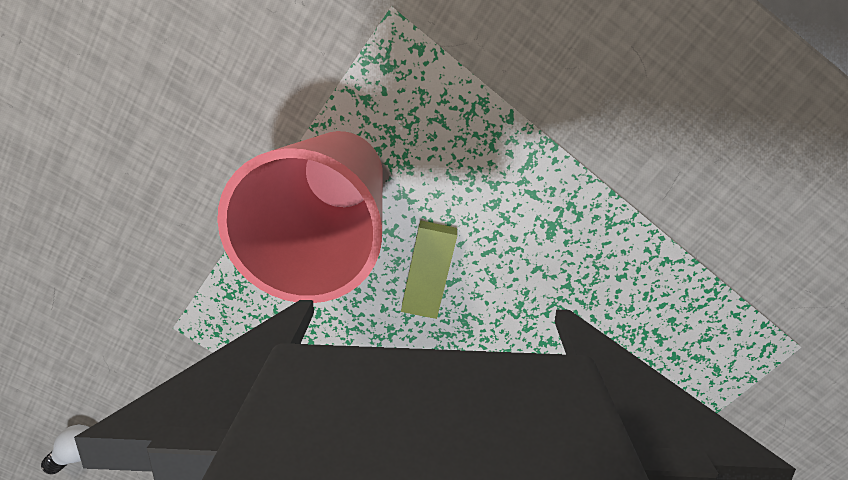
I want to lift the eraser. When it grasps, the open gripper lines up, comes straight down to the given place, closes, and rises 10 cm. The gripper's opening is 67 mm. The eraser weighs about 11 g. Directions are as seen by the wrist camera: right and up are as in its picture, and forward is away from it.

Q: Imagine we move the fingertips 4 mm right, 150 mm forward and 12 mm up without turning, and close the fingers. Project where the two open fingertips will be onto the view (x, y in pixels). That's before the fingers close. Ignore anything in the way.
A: (377, 251) and (495, 255)

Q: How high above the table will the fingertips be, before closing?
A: 4 mm

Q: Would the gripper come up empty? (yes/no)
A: no

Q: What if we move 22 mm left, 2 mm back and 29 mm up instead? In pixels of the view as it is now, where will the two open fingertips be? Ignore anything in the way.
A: (233, 200) and (477, 208)

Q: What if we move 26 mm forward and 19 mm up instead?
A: (330, 239) and (535, 246)

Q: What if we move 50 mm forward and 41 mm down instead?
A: (342, 398) and (521, 405)

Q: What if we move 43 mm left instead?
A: (160, 306) and (400, 315)

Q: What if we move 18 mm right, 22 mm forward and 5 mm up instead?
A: (384, 280) and (594, 288)

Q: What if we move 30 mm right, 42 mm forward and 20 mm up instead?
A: (422, 234) and (610, 240)

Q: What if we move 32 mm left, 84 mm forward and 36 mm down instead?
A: (282, 363) and (433, 369)
